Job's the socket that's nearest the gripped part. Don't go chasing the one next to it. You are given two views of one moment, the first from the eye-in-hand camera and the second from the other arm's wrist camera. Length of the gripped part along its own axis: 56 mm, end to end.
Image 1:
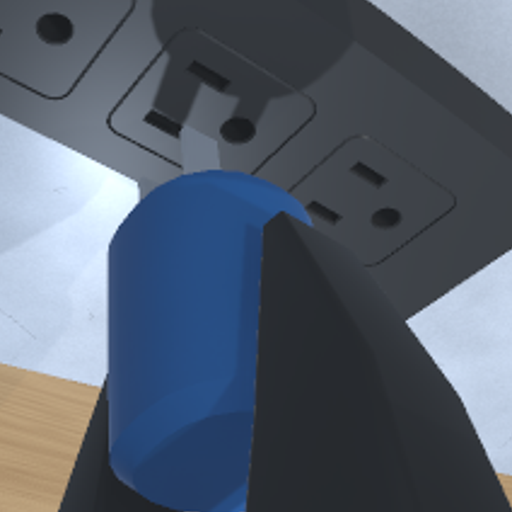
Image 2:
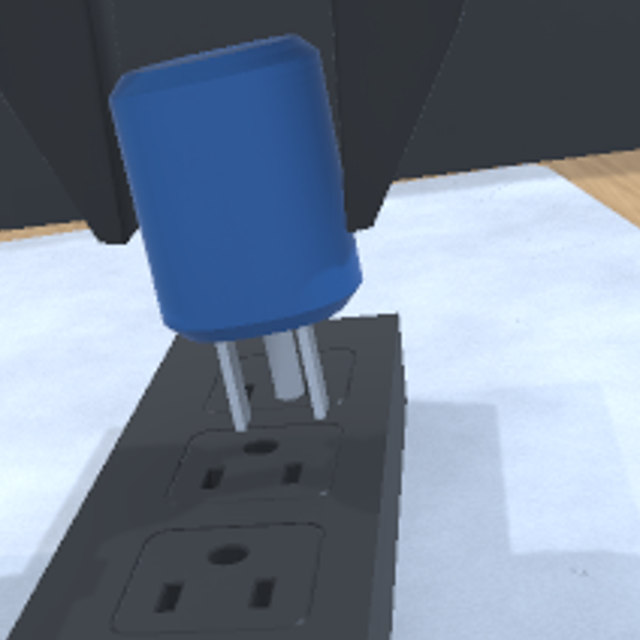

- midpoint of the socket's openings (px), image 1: (210, 115)
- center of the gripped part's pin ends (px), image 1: (201, 172)
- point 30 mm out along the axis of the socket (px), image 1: (206, 244)
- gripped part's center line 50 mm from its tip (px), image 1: (230, 425)
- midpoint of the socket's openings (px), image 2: (256, 461)
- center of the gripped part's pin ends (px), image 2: (287, 408)
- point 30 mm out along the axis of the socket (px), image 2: (231, 285)
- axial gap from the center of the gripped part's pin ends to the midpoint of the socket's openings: 7.9 mm
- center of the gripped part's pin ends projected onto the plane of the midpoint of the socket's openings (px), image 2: (292, 453)
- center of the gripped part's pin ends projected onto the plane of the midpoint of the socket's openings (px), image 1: (202, 142)

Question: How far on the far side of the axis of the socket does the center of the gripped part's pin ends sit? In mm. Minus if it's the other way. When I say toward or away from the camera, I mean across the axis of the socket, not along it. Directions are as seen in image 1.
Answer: +6.1

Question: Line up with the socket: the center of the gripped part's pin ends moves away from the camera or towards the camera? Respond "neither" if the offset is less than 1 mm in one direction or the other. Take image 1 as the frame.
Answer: towards

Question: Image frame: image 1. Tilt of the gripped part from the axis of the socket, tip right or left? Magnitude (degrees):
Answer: left, 6 degrees

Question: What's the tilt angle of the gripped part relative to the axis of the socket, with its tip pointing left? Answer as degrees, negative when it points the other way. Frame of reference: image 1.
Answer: +6

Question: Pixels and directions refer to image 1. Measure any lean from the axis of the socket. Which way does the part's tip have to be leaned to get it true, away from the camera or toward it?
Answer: Toward

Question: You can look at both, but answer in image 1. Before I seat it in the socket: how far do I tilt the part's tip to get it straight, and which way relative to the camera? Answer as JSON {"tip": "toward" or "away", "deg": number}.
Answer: {"tip": "toward", "deg": 3}
